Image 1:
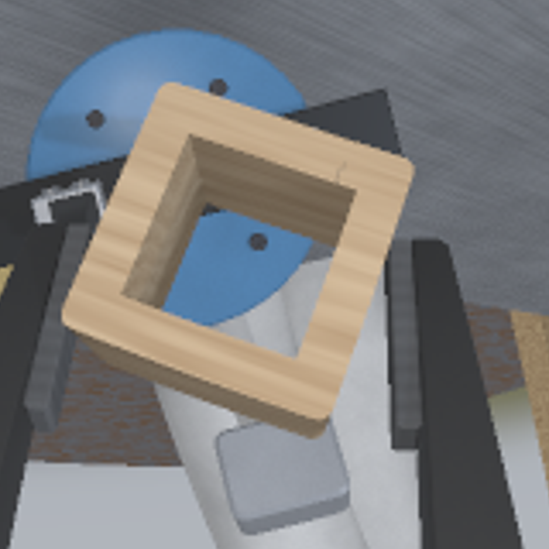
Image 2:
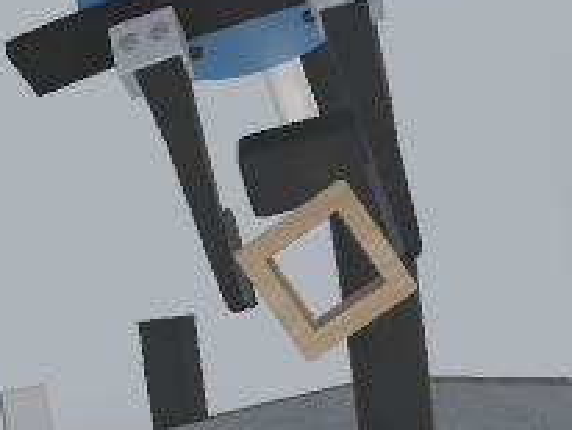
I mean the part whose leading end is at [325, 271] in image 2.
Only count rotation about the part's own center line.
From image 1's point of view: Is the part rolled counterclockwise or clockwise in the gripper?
Clockwise
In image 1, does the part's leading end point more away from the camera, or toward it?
Away
